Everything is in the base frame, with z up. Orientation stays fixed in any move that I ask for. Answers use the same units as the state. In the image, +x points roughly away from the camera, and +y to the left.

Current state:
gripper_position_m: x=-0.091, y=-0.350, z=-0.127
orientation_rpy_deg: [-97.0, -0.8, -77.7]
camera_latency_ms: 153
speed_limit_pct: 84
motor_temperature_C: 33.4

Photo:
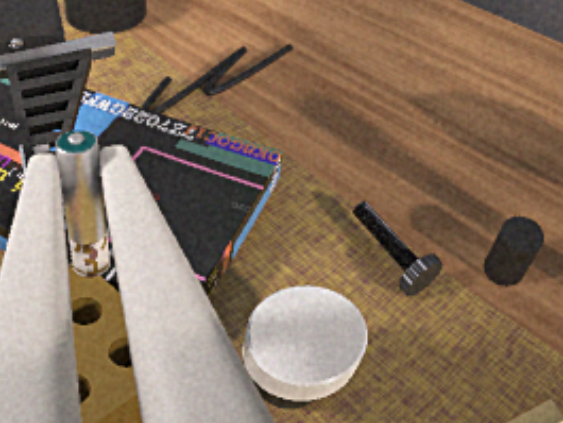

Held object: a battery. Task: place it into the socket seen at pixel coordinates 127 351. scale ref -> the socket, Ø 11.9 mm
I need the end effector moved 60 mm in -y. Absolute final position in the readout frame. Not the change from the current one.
x=-0.091, y=-0.410, z=-0.127
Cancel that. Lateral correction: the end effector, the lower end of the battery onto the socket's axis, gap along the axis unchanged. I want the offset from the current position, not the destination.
x=-0.006, y=-0.010, z=0.000
